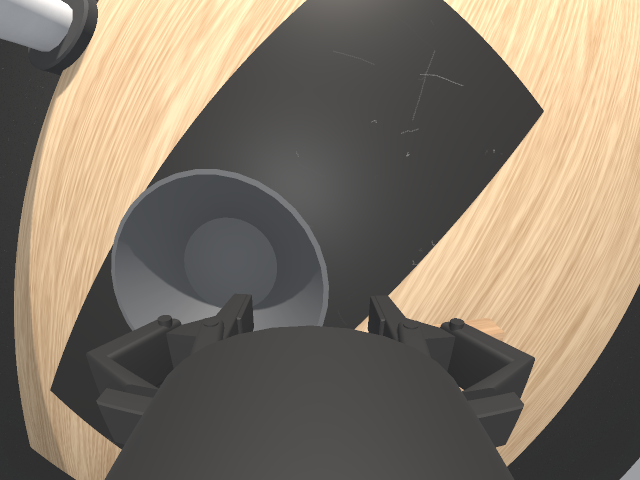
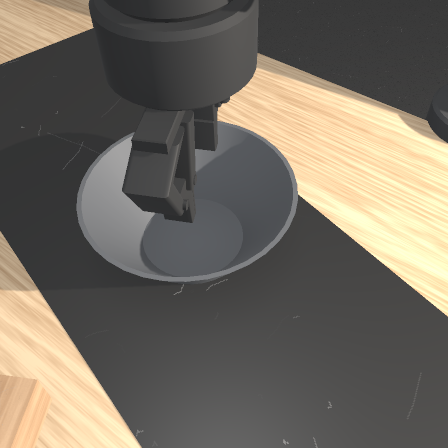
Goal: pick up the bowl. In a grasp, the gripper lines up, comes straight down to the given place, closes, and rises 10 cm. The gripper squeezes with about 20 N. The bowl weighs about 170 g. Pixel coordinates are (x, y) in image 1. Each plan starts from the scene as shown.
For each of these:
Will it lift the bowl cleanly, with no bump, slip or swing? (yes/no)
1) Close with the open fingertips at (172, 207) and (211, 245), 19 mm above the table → no
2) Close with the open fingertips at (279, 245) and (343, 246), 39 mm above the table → no
